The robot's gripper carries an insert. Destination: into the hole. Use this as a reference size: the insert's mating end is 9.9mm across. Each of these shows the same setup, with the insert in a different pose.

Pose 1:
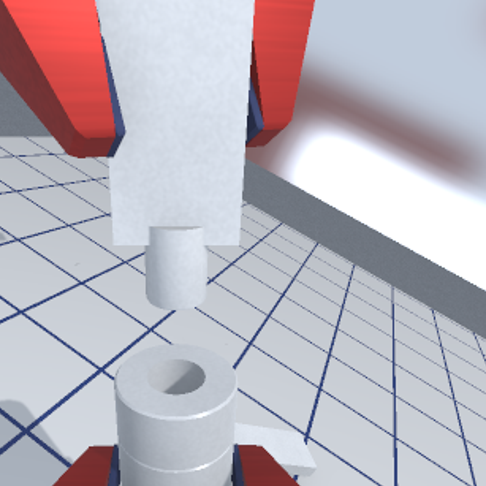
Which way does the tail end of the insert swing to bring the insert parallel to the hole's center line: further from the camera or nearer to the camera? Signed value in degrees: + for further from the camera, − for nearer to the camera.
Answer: 0

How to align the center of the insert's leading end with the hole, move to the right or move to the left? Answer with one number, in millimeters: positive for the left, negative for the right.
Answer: 0.0

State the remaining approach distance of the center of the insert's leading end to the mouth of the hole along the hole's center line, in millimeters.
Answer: 15.7 mm

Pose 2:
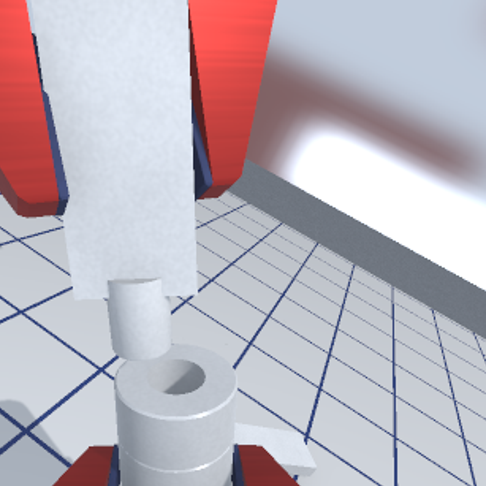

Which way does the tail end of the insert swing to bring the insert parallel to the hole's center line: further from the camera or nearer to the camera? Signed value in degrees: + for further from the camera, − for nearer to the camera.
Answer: -3

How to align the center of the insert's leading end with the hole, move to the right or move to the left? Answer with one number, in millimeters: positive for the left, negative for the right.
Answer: -5.7

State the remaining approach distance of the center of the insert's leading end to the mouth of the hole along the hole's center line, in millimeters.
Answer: 8.1 mm

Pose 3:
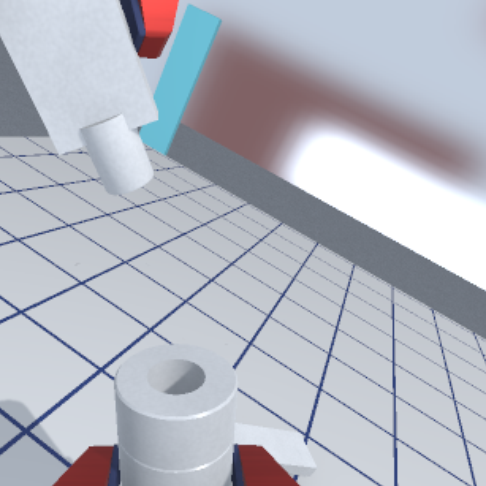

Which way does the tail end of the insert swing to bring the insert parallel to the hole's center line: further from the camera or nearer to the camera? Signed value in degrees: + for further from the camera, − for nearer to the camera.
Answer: +9

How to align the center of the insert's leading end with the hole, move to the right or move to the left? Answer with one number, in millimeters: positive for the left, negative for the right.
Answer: -7.7

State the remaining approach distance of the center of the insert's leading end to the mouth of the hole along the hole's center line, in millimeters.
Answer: 29.8 mm

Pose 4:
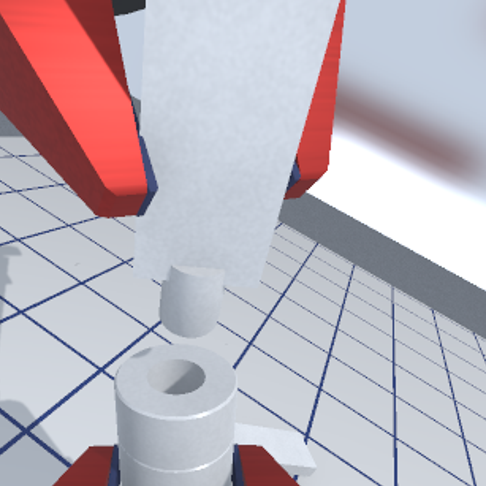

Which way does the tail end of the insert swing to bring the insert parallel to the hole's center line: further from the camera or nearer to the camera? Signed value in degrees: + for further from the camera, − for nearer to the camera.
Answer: +16

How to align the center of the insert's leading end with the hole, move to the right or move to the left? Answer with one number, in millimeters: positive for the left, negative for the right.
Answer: +2.0

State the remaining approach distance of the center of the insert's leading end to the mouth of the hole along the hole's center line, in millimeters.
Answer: 11.9 mm

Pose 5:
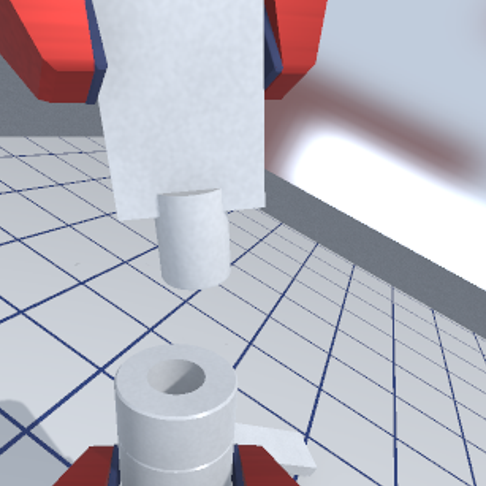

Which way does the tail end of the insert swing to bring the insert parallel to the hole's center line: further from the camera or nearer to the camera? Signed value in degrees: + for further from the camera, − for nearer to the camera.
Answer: +3

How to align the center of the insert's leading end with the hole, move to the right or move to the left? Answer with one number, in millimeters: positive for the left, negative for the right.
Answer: +3.0

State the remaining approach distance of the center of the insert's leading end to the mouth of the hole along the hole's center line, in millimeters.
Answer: 22.9 mm

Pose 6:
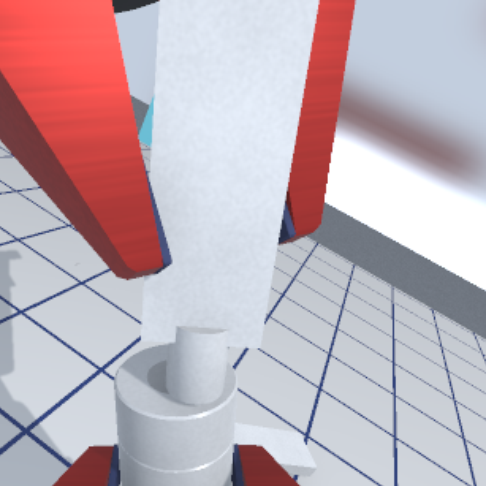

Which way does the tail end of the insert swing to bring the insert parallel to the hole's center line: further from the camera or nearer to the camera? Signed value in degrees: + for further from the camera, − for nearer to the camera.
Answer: -3

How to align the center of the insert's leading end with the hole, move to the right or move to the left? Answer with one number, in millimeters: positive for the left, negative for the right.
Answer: +3.1

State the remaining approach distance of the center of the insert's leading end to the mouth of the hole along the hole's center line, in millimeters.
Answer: 0.6 mm

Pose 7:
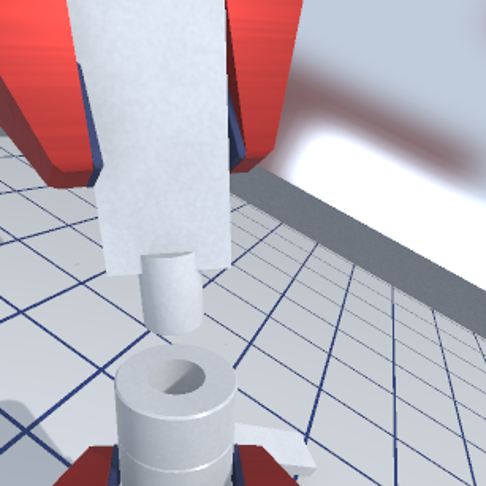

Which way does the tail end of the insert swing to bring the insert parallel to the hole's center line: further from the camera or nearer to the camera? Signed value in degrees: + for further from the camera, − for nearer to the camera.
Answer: -1

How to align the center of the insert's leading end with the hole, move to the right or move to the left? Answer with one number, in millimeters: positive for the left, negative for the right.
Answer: -0.3

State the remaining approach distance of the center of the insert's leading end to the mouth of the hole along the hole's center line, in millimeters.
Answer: 11.9 mm

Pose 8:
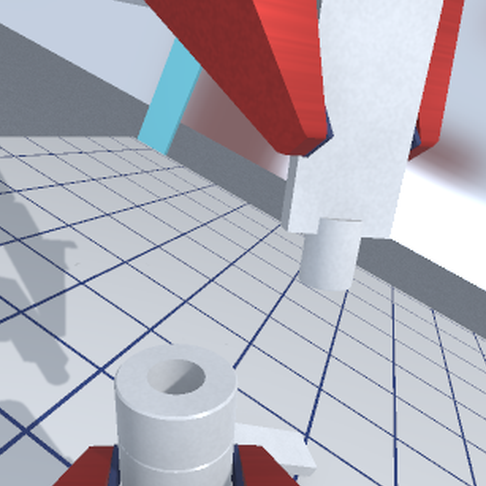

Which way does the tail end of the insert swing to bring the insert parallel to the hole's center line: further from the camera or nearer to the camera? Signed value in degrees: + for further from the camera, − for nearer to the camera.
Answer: -6

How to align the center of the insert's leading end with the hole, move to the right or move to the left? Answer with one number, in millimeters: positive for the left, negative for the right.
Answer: +25.5

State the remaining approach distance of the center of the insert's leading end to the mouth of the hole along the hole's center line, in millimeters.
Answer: 12.5 mm
